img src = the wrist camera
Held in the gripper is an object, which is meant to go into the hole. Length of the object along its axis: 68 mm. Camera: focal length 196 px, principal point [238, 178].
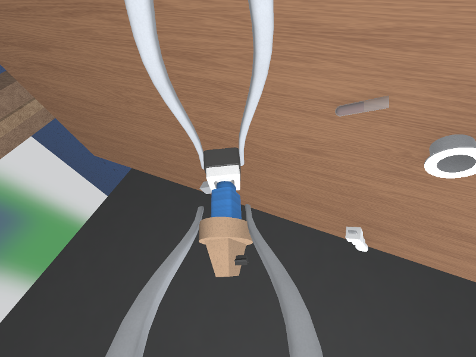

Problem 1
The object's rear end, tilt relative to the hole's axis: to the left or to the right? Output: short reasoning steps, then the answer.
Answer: Tip at [226, 185]
50 mm back along its center line: [227, 248]
If it were straight, that would be at [232, 248]
The difference has a component of 4.6 px to the left
At about 1.37 px/mm, that's 4.6 / 1.37 = 3.4 mm
Its rear end leans asin(3.4 / 50) = 4° that way, so its tip points to the right
So: left
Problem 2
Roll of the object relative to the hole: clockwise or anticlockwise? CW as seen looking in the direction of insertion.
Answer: anticlockwise
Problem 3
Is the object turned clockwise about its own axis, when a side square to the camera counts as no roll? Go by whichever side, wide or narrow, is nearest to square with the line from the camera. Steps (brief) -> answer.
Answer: Across its tip, its midline runs from [219, 187] to [233, 184]
Square to the camera, that would run from [218, 185] to [234, 185]
So it's rolled about 23° anticlockwise
So: no
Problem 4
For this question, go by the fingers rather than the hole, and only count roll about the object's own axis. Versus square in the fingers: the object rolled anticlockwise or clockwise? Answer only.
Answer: anticlockwise
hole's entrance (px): [224, 184]
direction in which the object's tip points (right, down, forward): [-0.04, -0.90, 0.43]
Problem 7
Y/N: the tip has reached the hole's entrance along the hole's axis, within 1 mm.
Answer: yes
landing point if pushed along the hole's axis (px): [226, 185]
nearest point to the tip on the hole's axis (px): [224, 185]
